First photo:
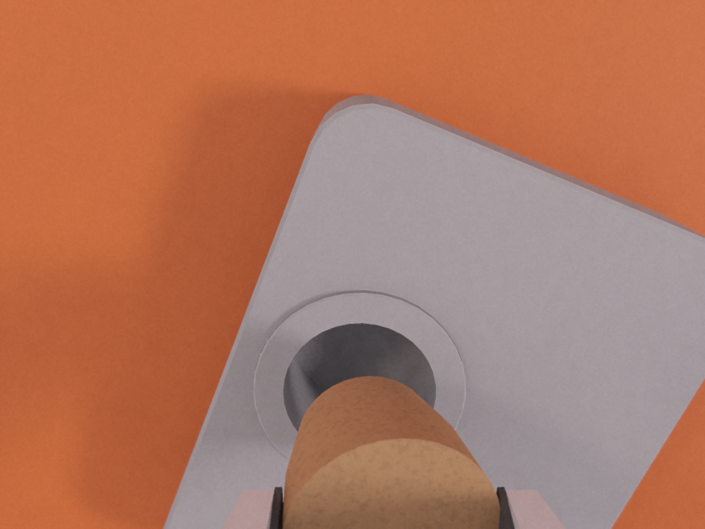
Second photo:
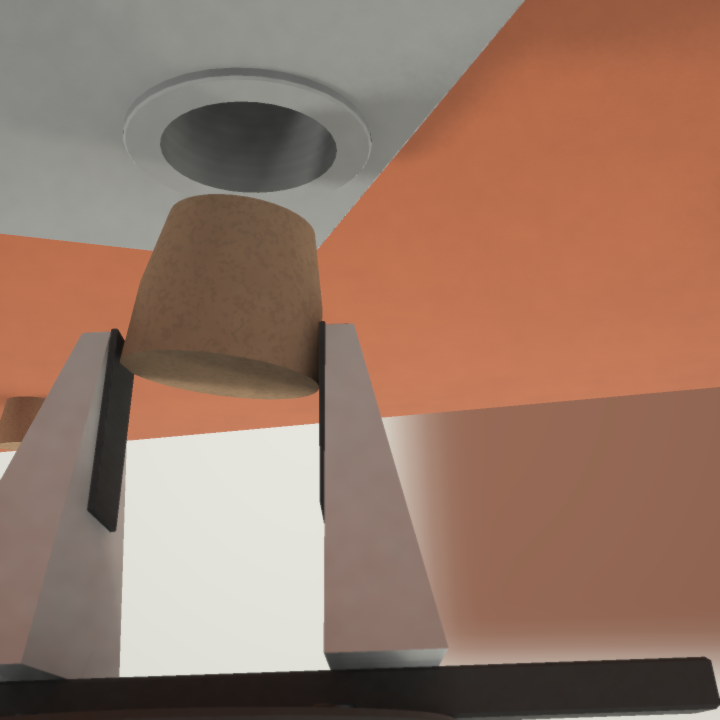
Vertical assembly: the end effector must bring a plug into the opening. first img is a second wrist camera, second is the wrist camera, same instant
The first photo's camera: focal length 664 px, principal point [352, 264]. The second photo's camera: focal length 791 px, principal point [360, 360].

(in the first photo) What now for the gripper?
Tilt the plug's tail end 8 degrees left, pivoting on its leading end. Shift the plug 0.9 mm left and 0.9 mm toward the camera. Then guide it straight in.

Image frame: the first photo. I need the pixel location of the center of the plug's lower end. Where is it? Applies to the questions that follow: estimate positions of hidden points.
[365, 438]

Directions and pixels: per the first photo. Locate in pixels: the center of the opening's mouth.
[359, 394]

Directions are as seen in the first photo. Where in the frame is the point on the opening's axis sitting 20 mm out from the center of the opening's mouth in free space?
[360, 452]

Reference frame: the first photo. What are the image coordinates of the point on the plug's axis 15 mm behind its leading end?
[380, 491]

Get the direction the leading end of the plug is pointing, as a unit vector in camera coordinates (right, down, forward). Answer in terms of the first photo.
[-0.13, -0.29, 0.95]

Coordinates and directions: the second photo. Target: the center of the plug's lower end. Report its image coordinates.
[243, 227]

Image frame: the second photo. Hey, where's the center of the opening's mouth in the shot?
[249, 151]

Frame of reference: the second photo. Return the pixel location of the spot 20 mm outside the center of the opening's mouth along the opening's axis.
[249, 261]

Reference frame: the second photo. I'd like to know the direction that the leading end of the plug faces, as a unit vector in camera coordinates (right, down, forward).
[0.10, -0.96, 0.25]

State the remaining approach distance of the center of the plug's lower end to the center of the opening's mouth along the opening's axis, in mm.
14.3 mm

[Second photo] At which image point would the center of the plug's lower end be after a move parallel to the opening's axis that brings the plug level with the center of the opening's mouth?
[243, 149]

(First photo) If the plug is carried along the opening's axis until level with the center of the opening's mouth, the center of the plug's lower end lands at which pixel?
[364, 397]

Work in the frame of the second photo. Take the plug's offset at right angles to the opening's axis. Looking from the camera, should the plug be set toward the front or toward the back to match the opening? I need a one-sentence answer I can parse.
It should be set toward the back.

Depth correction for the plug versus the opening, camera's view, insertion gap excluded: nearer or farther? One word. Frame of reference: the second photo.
farther
